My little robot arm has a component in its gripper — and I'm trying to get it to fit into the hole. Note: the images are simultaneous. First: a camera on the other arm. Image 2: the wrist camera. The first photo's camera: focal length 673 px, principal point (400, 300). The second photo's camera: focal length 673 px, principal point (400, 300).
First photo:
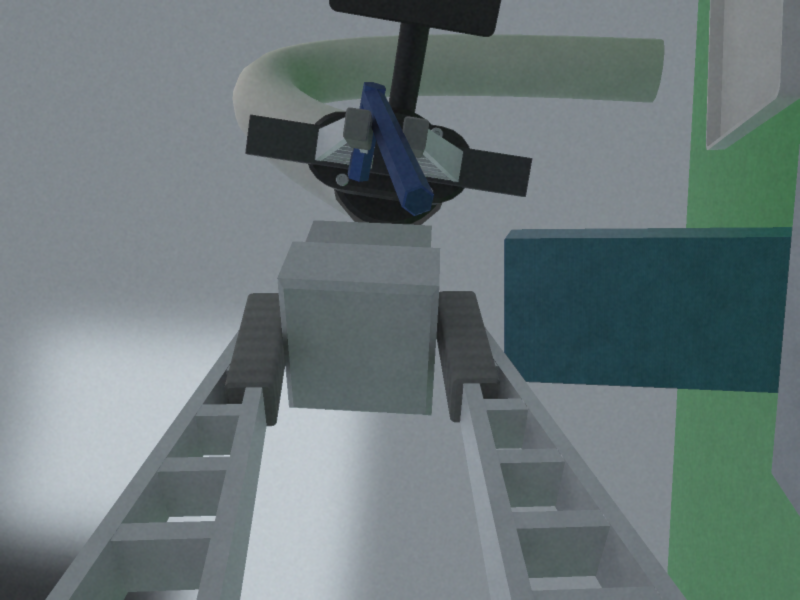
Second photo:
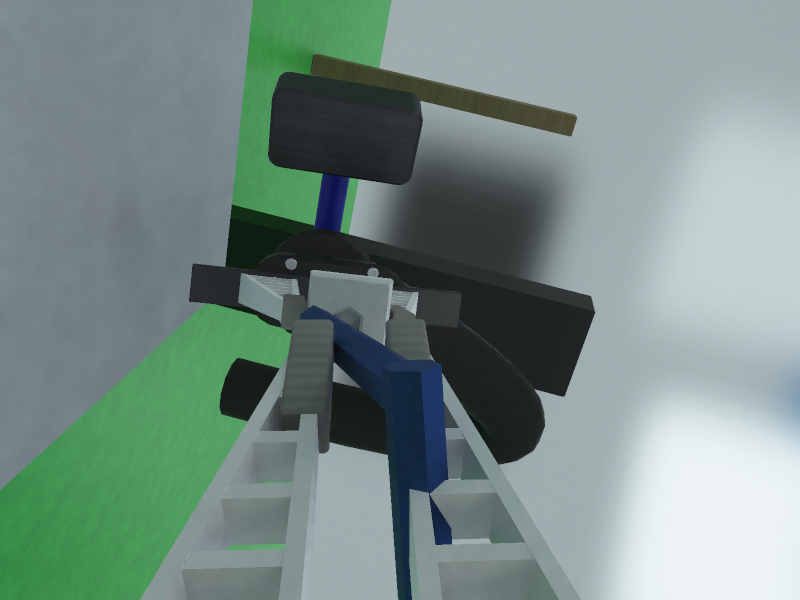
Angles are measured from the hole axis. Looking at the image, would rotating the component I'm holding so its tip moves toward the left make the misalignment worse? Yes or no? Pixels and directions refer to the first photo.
No
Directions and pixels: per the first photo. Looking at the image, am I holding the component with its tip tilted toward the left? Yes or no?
No
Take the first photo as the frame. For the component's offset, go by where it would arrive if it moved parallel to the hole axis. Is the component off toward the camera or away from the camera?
toward the camera
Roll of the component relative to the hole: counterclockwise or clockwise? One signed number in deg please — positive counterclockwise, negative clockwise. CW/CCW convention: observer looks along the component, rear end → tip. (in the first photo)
11
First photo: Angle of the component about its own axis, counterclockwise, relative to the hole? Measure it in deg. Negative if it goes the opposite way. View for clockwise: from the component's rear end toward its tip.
11
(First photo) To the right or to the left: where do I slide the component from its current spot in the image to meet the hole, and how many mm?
To the left, 7 mm
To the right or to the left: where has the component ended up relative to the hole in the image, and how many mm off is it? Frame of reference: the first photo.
To the right, 7 mm
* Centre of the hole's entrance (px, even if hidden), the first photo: (372, 277)
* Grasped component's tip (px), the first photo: (418, 201)
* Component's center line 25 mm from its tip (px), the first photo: (399, 159)
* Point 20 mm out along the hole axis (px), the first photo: (381, 229)
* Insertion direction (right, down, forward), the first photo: [-0.06, 0.54, -0.84]
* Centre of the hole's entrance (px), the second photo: (346, 323)
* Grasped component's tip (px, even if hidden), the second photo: (314, 320)
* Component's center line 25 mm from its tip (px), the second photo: (334, 336)
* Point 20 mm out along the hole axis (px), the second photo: (345, 333)
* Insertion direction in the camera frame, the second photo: [-0.06, -0.08, 1.00]
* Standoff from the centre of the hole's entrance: 28 mm
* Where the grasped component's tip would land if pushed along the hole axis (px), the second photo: (321, 309)
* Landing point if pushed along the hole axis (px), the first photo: (412, 264)
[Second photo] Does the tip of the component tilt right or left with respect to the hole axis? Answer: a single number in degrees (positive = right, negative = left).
-13
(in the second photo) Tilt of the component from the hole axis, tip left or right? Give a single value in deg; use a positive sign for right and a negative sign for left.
-13
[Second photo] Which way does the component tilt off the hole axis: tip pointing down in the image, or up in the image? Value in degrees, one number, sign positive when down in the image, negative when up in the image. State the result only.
-1
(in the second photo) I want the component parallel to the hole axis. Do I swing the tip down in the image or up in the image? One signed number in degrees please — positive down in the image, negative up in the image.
1
